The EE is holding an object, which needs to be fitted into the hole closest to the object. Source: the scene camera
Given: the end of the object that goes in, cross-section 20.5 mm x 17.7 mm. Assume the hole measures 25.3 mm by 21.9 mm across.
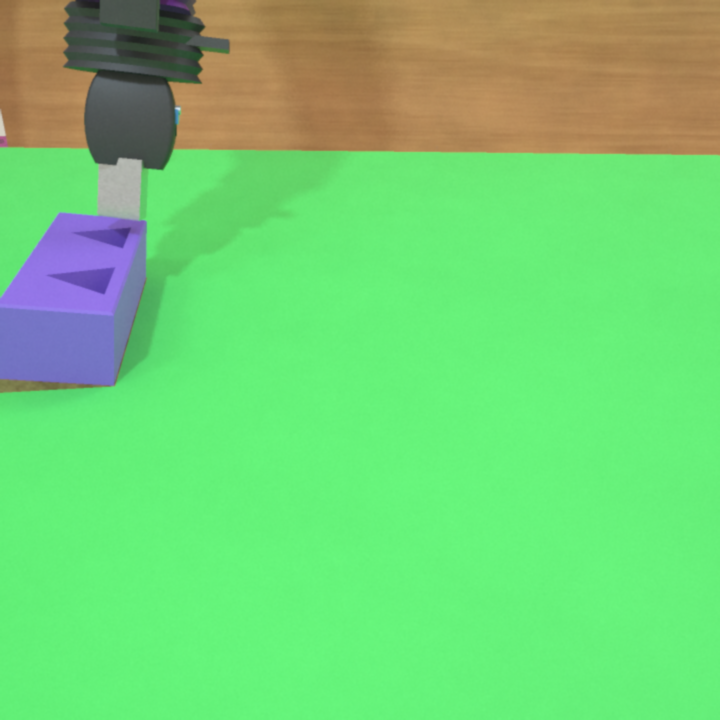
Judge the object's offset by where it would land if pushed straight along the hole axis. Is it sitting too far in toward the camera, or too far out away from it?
Too far out away from it
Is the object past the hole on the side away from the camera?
Yes
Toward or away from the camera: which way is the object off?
Away from the camera
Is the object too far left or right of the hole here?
right
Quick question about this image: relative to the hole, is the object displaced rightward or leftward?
It's displaced rightward.
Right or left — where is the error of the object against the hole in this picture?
Right
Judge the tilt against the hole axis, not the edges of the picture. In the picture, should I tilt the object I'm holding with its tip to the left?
No
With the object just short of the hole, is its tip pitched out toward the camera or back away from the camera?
Out toward the camera
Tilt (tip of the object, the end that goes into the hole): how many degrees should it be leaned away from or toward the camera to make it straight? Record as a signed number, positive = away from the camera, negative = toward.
15°
